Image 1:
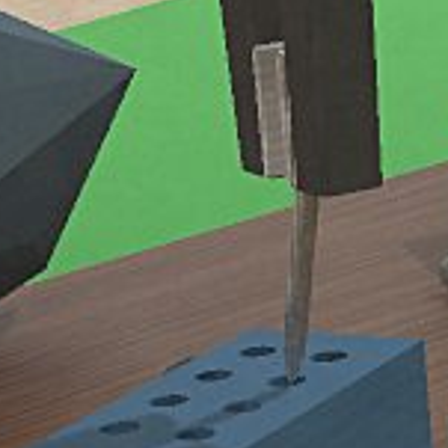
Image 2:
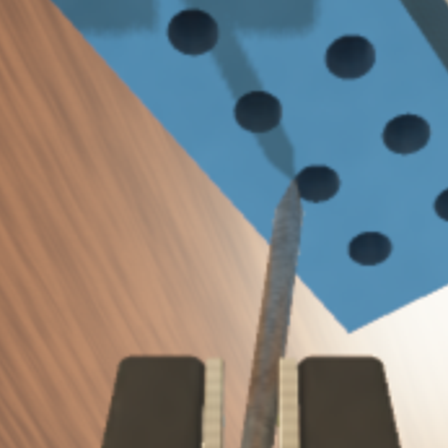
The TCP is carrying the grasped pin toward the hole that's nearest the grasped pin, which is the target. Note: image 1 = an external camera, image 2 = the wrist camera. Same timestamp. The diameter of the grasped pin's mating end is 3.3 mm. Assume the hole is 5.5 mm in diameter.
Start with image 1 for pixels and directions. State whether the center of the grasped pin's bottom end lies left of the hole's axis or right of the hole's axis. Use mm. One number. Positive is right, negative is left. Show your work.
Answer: Tip at [291, 384], hole at [286, 381]
Gap along the axis ≈ 0.2 mm
Pushed straight in, it lands at [291, 386]
Its miss has a component of 4.1 px right
Scale that way ≈ 7.09 px/mm
Offset = 4.1 / 7.09 = 0.6 mm
Final answer: 0.6
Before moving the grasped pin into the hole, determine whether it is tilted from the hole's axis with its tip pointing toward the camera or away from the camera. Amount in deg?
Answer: Away, 3°
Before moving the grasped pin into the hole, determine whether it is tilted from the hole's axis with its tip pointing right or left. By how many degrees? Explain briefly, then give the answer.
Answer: Tip at [291, 384]
20 mm back along its center line: [302, 248]
If it were straight, that would be at [277, 246]
The difference has a component of 25.1 px right
At about 7.27 px/mm, that's 25.1 / 7.27 = 3.5 mm
Its tail end leans asin(3.5 / 20) = 10° that way, so its tip points left
Final answer: Left, 10°
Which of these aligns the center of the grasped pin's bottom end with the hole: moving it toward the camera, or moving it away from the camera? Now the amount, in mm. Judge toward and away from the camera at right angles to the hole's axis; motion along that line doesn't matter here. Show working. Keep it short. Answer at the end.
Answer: Image 1: tip at [291, 384], hole at [286, 381]
Image 2: tip at [293, 181], hole at [316, 183]
Let g be the gap along the axis, d the offset away from image 1's camera, and s the offset to the right in image 1
s ≈ 0.6 mm
In image 1 it looks -0.6 mm out along the axis: 0.96 g + 0.28 d = -0.6
In image 2 it looks -2.7 mm across the axis (right is positive): 0.88 d - 0.47 s = -2.7
Solving: g = 0.2 mm, d = -2.7 mm
Final answer: Away, 2.7 mm
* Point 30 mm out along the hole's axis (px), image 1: [265, 172]
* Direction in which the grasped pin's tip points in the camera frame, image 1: [-0.08, 0.92, 0.37]
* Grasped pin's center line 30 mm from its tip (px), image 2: [265, 388]
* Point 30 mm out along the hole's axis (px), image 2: [327, 366]
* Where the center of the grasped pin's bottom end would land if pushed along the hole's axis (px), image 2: [293, 180]
